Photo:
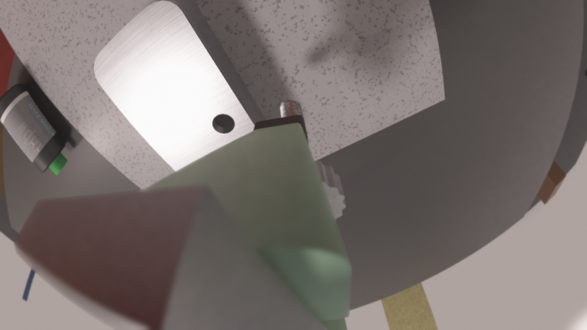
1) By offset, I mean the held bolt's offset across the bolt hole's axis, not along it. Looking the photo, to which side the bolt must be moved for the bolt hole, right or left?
Left
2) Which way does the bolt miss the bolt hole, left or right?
right
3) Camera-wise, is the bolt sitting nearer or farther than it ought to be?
nearer
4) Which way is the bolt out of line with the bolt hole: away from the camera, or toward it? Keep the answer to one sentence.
It is out of line toward the camera.
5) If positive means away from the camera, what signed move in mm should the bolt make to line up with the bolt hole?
+10 mm
